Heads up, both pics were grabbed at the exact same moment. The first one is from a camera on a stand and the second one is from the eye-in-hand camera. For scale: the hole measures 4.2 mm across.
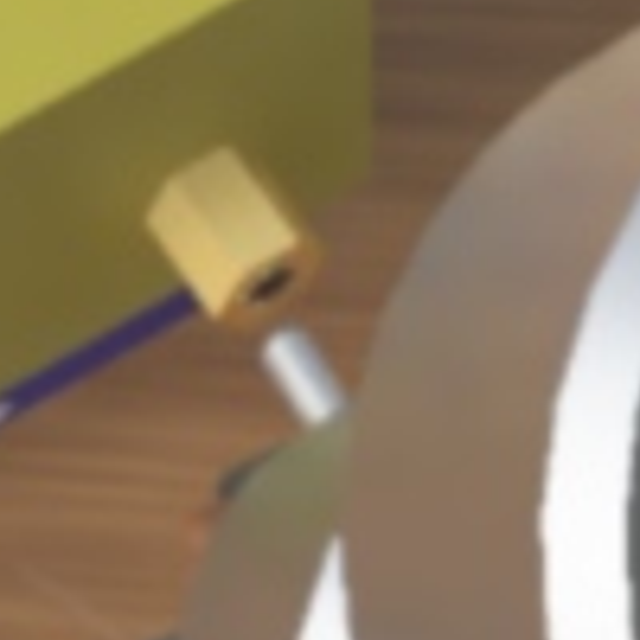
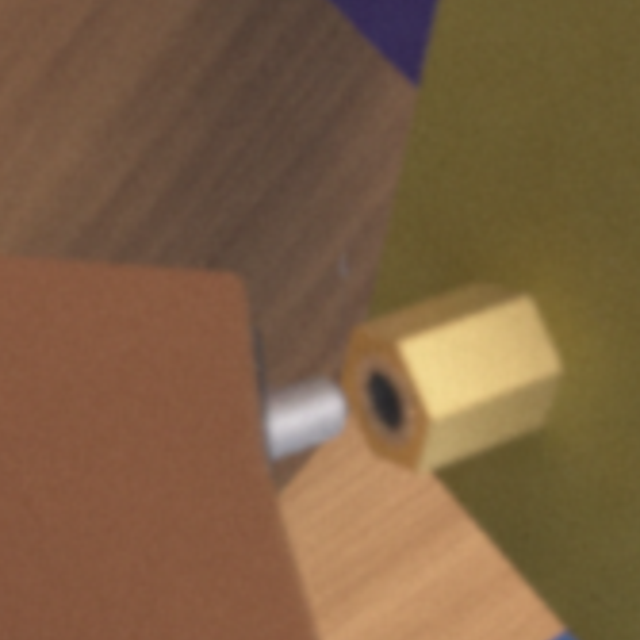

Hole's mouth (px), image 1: (270,285)
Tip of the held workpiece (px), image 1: (280,339)
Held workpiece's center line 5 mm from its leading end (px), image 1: (313,389)
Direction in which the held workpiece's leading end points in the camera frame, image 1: [-0.50, -0.69, 0.52]
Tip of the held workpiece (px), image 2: (333,404)
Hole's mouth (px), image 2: (385,400)
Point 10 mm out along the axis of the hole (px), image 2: (254,450)
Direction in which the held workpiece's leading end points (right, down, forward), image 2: [0.87, -0.29, 0.40]
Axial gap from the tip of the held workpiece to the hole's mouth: 4.6 mm
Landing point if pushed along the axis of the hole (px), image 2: (392,381)
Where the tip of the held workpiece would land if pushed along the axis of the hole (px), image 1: (249,296)
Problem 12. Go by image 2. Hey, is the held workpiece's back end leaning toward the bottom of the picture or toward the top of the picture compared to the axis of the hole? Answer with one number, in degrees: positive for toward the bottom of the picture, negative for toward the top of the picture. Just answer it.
-1
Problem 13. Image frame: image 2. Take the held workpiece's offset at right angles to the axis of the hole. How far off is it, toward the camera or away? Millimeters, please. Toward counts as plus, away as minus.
+1.8 mm
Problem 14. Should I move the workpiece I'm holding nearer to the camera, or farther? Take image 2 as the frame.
I should move it farther.
